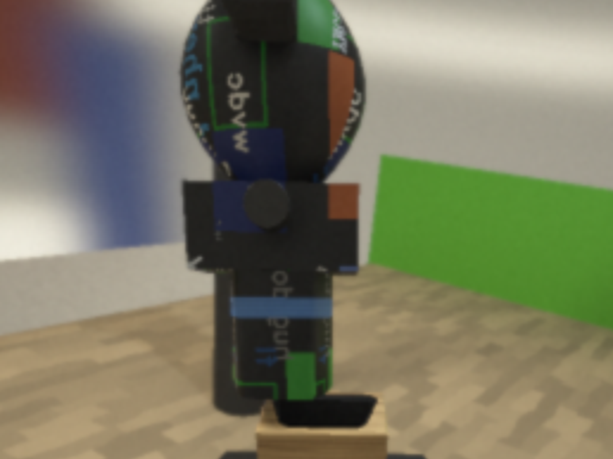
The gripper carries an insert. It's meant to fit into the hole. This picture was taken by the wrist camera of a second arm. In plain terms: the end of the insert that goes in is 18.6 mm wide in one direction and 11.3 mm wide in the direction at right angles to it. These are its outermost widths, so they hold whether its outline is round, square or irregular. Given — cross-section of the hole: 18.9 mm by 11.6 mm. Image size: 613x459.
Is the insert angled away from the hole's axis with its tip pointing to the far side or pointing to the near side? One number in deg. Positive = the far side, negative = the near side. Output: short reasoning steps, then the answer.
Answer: If it were straight, the insert would be seen about 62° from end-on
It's seen about 80° from end-on
Its tail end leans 80 - 62 = 18° to the far side, so its tip points to the near side
=> -18
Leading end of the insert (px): (281, 393)
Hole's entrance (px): (323, 410)
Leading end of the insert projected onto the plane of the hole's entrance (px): (282, 410)
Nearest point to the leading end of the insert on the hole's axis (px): (323, 393)
